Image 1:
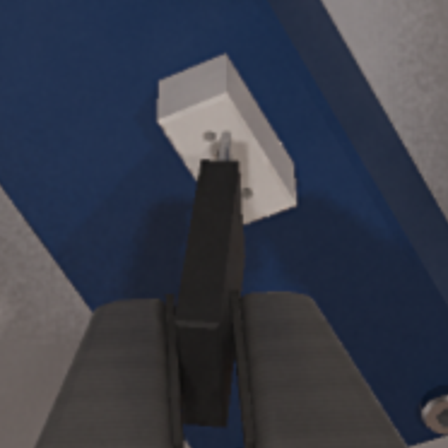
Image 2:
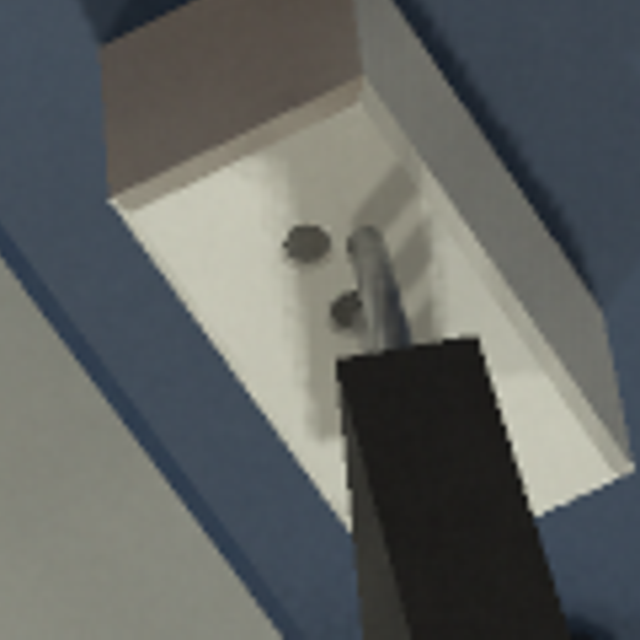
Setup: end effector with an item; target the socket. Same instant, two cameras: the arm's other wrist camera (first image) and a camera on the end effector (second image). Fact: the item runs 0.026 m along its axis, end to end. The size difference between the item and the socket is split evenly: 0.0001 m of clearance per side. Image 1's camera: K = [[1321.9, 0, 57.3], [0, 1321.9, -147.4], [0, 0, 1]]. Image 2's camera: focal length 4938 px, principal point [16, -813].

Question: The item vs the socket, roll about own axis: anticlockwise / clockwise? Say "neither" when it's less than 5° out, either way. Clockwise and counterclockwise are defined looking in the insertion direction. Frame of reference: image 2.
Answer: clockwise
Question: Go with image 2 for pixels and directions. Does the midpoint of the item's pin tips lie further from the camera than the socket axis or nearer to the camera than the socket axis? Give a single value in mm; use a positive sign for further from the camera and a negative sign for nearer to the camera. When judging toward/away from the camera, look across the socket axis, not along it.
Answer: 0.0
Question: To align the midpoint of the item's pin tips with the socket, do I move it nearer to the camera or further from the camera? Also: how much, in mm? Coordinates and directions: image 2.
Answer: 0.0 mm
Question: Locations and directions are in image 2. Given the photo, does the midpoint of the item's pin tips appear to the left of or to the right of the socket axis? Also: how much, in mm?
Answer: left, 0.1 mm
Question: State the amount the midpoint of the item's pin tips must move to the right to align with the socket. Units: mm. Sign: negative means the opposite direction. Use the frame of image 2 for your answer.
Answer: 0.1
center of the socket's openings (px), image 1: [227, 165]
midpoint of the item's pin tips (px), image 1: [228, 167]
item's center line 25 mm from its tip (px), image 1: [202, 363]
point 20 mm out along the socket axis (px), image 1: [231, 320]
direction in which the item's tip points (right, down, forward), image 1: [0.20, -0.42, 0.88]
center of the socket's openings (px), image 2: [377, 347]
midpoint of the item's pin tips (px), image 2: [375, 356]
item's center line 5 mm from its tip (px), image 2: [413, 489]
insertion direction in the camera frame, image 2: [-0.03, -0.45, 0.89]
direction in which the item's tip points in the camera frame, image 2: [-0.12, -0.46, 0.88]
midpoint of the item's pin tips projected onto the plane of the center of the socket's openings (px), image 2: [374, 349]
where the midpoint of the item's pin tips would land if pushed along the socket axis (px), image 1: [228, 165]
